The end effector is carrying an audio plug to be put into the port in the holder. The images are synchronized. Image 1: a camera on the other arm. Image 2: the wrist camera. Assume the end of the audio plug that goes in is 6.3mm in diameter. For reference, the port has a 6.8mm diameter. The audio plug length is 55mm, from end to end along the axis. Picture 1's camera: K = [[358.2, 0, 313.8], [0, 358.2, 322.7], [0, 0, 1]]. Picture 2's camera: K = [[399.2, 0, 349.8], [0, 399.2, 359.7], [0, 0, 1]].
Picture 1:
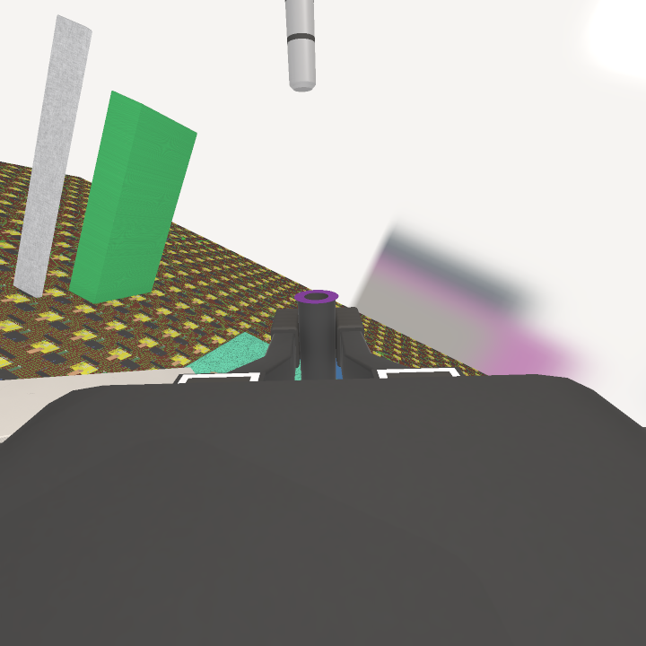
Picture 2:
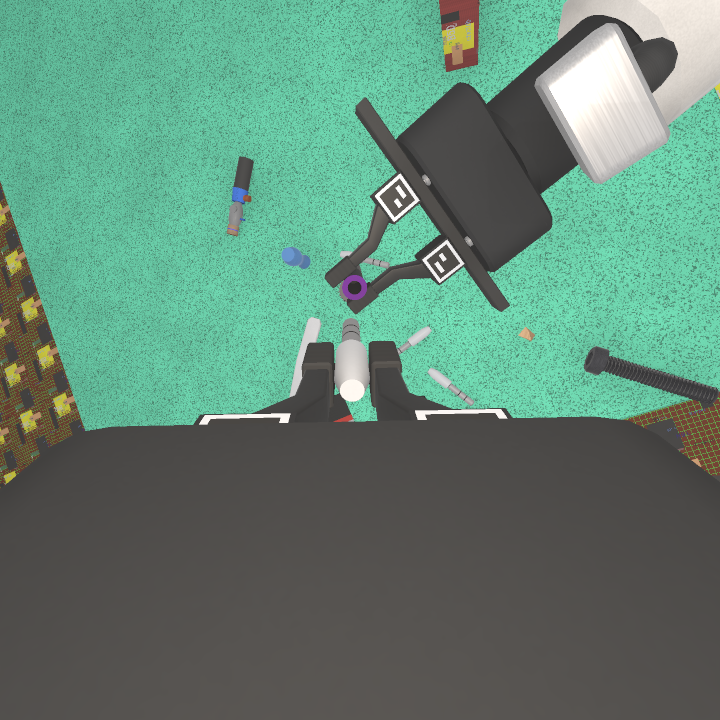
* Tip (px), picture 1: (302, 89)
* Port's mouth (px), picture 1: (316, 296)
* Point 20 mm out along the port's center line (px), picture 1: (314, 222)
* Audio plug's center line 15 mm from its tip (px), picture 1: (299, 11)
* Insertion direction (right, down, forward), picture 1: [0.03, 0.93, 0.37]
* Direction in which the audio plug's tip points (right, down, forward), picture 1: [0.03, 0.93, 0.35]
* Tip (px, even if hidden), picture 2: (350, 325)
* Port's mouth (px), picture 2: (354, 287)
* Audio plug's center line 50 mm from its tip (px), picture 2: (352, 381)
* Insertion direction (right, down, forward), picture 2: [-0.02, -0.36, 0.93]
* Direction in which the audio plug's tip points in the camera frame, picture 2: [-0.01, -0.38, 0.93]
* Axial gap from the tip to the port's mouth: 50 mm
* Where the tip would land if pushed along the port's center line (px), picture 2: (349, 297)
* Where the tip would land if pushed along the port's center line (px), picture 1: (309, 291)
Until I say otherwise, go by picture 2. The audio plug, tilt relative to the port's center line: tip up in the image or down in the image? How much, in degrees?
Up, 1°
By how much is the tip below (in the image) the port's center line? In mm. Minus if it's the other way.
5
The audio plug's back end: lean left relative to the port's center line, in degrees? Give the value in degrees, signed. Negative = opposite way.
1
